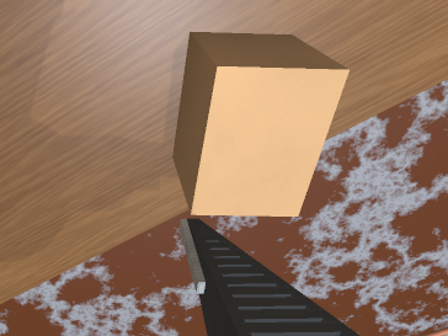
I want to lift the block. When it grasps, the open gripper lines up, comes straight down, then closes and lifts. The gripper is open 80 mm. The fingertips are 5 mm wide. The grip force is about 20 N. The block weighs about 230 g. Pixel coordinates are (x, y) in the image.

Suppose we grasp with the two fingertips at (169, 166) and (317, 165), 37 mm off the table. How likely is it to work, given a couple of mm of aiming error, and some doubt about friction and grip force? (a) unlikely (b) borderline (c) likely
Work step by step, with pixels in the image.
Way in: clear.
The fingers overlap it by 23 mm from their tips.
Width at the pads: 54 mm
Once gripped, the pads press on it head-on.
Weight: about 230 g
Center of mass: (242, 122), 22 mm horizontally from the middle of where it's gripped
The pads can hold that.
Answer: c
